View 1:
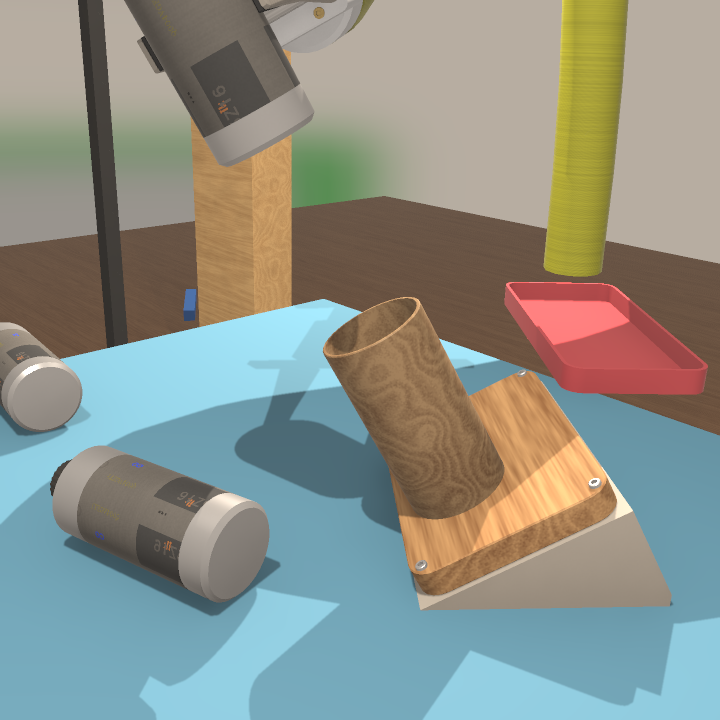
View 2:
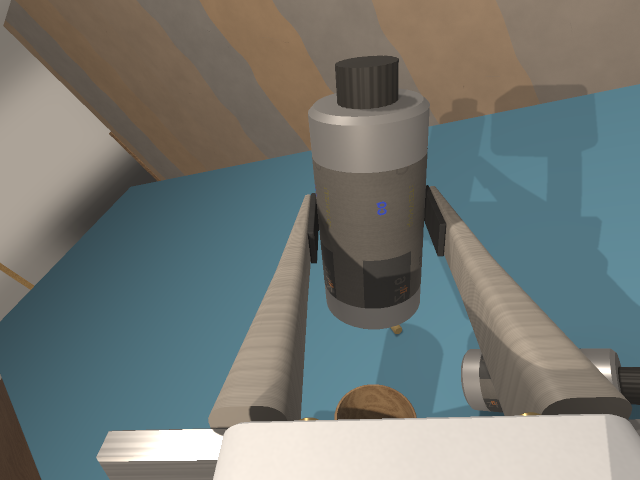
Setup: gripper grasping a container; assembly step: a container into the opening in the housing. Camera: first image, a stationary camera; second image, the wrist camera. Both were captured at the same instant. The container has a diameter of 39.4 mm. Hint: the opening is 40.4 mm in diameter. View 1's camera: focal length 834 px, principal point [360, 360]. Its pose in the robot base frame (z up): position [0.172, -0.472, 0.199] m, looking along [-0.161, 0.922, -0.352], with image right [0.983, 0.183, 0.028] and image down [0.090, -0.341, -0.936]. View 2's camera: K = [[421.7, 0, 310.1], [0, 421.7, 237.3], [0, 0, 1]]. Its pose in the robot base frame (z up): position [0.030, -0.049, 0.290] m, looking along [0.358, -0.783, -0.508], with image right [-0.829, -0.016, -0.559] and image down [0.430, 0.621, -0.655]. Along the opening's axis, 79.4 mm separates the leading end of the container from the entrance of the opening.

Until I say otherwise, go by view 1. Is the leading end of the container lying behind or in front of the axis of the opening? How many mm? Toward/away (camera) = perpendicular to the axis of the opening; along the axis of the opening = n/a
0.3 mm in front

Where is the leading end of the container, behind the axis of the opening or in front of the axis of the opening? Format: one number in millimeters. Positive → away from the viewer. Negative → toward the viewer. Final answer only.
-0.3
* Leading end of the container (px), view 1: [269, 142]
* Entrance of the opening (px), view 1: [370, 325]
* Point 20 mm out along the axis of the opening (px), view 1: [346, 282]
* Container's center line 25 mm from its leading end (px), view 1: [233, 77]
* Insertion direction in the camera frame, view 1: [0.46, 0.82, 0.34]
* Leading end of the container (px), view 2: [372, 300]
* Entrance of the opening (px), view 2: [375, 417]
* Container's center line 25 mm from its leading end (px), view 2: [371, 251]
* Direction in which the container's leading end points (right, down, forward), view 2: [0.10, 0.85, 0.52]
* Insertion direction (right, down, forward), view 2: [0.10, 0.85, 0.52]
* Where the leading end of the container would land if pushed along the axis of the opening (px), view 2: [375, 416]
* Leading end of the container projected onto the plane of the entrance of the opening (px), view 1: [369, 326]
